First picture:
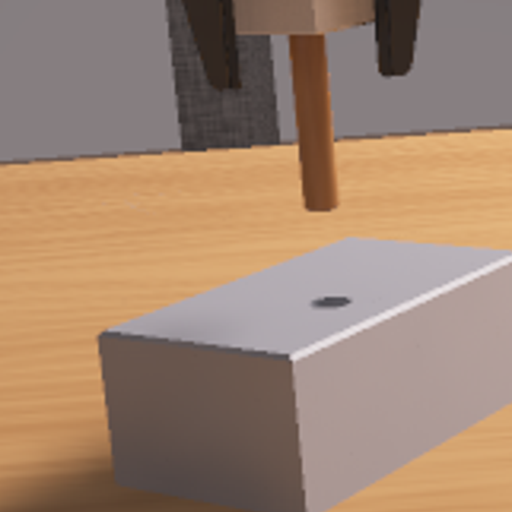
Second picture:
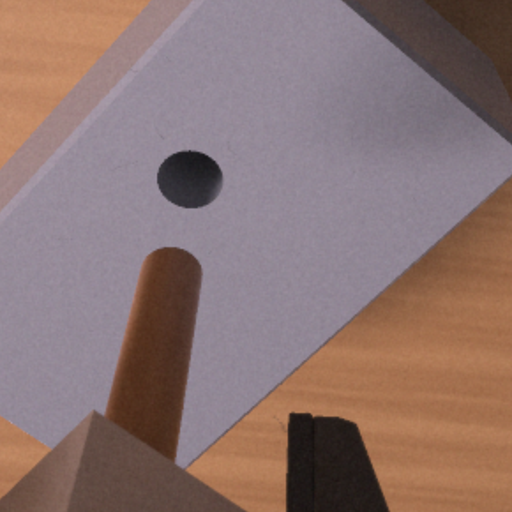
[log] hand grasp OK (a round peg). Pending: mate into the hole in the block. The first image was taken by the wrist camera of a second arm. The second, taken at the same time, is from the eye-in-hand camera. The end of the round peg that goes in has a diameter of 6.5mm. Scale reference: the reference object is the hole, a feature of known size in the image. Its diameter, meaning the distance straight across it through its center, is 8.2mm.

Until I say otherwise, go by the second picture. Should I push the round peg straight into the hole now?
Yes. It's lined up and straight, so push it straight in.

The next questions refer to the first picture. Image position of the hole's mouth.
[330, 302]

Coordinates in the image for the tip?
[322, 209]

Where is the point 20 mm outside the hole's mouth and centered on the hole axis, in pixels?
[320, 196]

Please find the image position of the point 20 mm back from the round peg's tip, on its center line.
[312, 100]

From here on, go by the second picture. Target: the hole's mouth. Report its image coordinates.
[190, 179]

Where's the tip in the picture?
[172, 270]

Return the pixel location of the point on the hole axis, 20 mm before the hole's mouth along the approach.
[170, 281]

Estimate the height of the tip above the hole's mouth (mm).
17.7

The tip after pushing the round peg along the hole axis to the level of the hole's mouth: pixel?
[189, 181]

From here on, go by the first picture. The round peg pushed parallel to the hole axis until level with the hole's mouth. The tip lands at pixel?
[330, 302]

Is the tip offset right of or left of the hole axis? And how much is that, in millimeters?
0.0 mm
